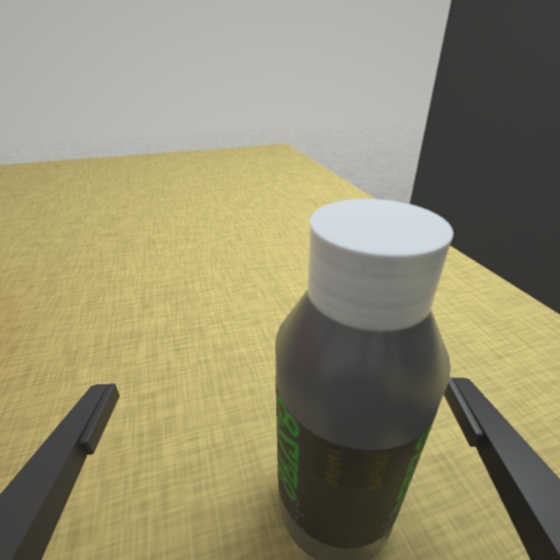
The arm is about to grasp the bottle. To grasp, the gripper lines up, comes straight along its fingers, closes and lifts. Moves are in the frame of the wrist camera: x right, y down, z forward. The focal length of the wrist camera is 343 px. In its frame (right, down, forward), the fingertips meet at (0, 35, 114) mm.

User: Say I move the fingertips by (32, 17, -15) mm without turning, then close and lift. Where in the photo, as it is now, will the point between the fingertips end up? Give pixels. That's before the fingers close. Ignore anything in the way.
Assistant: (391, 461)

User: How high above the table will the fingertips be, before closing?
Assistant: 43 mm

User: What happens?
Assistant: It slips out as the fingers close.

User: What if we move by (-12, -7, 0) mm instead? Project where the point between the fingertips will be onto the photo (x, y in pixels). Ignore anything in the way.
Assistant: (244, 366)

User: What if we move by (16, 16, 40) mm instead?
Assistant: (316, 394)

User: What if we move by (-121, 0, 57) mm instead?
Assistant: (38, 350)

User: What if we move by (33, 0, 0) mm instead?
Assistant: (381, 385)

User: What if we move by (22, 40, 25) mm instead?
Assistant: (336, 465)

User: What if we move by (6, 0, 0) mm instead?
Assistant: (299, 385)

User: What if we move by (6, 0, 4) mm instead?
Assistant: (297, 382)

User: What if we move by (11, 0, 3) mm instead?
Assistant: (312, 383)
